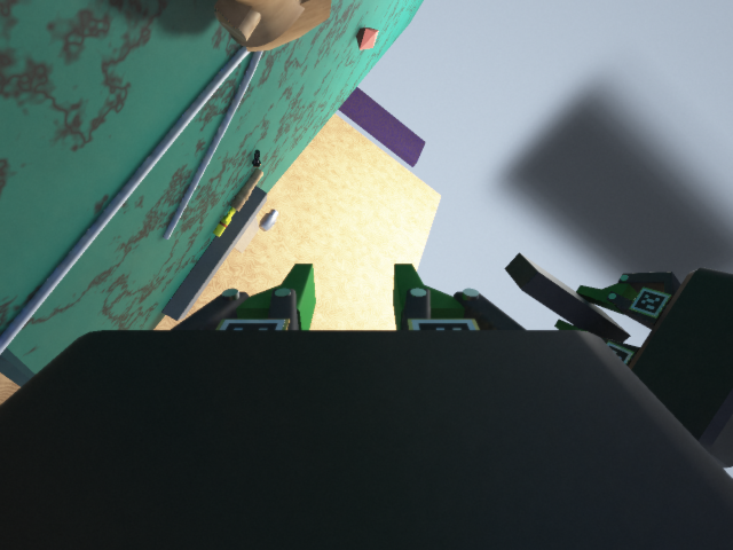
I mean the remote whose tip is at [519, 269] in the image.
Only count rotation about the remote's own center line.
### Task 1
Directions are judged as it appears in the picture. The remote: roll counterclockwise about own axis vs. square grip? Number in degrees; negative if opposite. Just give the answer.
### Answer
-20
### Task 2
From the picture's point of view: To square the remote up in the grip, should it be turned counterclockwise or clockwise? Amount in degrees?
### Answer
20° counterclockwise
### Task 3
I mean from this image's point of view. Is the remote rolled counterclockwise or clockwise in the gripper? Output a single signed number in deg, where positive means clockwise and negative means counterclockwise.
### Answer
20
